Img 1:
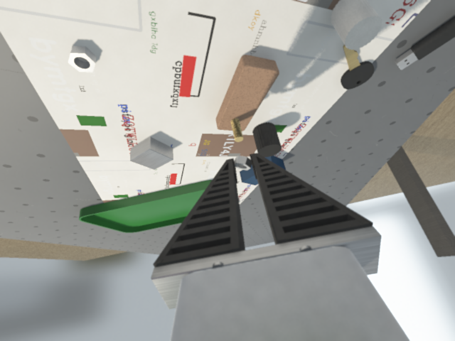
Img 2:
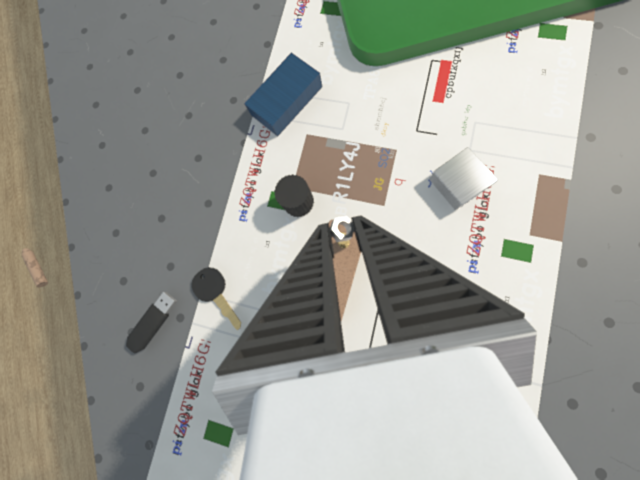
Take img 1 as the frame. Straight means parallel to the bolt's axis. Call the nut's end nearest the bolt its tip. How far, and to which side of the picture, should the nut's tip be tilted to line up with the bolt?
25.1° to the left
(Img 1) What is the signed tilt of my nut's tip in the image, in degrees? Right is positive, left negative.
25.1°
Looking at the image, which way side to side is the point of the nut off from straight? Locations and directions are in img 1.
Right
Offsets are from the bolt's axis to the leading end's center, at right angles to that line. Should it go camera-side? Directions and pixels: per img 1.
Yes.
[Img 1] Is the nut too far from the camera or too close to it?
Too far from the camera, by 1.1 mm.
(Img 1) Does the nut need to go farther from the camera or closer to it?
Closer to the camera, by 1.1 mm.
